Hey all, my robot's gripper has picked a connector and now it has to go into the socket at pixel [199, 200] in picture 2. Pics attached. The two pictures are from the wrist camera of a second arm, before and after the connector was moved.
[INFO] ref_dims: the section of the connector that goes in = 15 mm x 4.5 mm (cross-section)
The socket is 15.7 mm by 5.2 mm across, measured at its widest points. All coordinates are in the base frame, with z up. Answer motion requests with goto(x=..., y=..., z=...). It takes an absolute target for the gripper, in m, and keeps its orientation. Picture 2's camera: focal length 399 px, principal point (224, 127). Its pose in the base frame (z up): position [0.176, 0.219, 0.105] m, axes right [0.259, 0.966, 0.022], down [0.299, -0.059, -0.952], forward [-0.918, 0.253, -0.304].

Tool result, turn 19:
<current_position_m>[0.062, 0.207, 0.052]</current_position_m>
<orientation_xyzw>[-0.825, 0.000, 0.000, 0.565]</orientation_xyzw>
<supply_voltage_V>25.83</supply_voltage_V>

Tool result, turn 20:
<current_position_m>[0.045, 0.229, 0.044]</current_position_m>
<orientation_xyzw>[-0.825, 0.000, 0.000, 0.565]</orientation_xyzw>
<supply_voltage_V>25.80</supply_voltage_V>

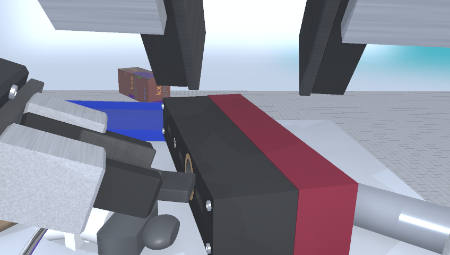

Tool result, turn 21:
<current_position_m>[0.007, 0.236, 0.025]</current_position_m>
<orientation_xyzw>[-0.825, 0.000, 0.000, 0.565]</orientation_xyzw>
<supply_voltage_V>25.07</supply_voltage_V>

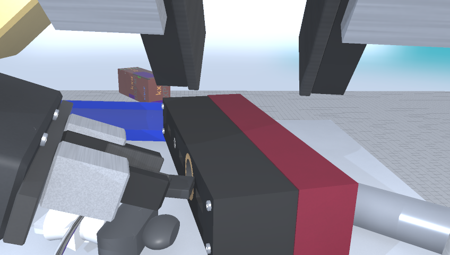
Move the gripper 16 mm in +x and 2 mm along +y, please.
goto(x=0.023, y=0.238, z=0.025)
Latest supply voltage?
25.07 V
